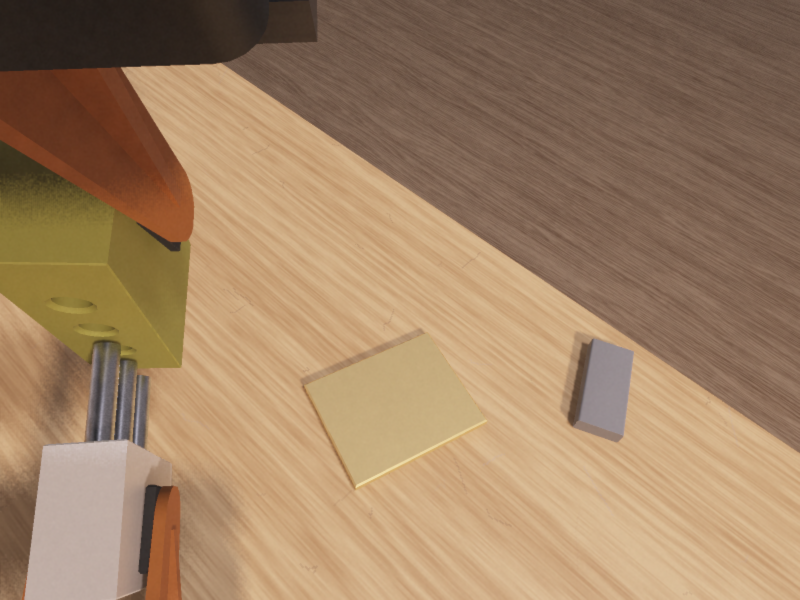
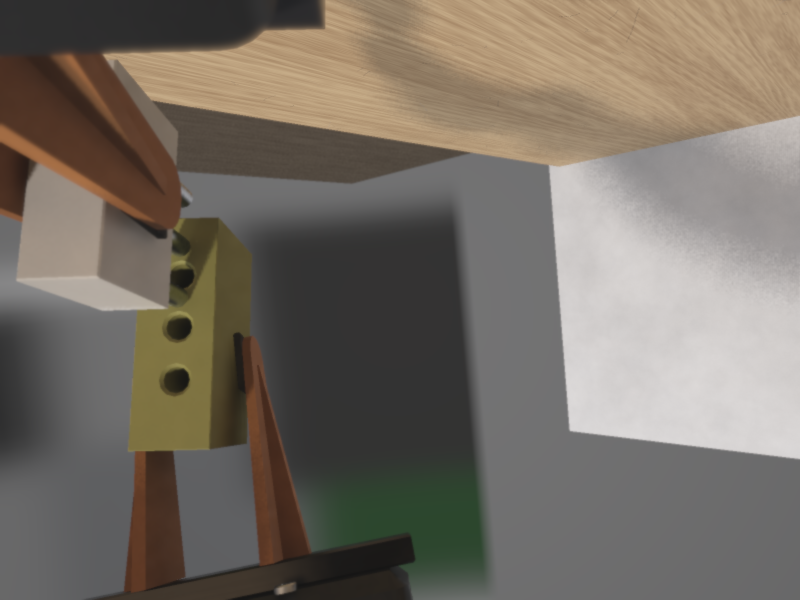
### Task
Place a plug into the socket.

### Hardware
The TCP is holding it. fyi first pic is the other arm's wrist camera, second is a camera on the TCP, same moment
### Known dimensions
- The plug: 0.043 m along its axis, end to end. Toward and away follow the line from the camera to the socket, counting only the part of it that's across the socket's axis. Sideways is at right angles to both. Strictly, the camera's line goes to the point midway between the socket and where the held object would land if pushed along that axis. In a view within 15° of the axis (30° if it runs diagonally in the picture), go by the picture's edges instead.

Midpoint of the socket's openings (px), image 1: (96, 330)
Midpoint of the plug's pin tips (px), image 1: (125, 363)
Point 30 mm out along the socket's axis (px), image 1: (72, 507)
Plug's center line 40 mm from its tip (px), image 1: (109, 573)
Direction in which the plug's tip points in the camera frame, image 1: [-0.09, -0.93, 0.35]
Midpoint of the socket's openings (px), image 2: (178, 326)
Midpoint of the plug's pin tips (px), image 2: (180, 247)
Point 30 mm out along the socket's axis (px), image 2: (112, 299)
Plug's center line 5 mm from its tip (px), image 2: (171, 240)
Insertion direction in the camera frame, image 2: [0.01, 0.19, 0.98]
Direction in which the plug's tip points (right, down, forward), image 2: [0.04, 0.19, 0.98]
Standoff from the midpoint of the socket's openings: 0.9 mm
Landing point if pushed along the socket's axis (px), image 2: (181, 248)
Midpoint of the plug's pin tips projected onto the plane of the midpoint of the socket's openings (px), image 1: (125, 359)
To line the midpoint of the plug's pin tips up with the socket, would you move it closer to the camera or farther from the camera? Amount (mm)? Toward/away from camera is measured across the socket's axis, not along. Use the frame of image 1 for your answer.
Closer, 17.8 mm
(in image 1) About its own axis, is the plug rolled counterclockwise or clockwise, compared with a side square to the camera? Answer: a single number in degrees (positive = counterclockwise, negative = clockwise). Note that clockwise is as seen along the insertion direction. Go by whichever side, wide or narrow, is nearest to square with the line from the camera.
16
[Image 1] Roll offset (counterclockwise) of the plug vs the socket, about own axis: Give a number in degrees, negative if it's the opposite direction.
0
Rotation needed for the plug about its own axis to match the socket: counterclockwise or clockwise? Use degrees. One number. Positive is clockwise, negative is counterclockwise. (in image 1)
0
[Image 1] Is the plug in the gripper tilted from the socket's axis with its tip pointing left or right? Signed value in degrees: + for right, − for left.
-2
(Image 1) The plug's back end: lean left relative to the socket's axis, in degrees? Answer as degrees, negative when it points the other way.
-2
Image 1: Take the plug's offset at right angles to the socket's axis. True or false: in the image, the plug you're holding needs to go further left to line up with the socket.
True
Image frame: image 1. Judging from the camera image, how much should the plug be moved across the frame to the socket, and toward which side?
5.7 mm toward the left
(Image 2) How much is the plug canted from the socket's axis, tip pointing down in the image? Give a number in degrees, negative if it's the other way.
-1
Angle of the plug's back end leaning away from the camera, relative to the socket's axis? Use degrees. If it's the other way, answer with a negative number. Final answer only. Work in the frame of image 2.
2
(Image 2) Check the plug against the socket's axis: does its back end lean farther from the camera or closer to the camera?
Farther
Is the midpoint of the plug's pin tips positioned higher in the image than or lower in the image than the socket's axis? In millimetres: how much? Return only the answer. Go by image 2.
Higher, 15.8 mm
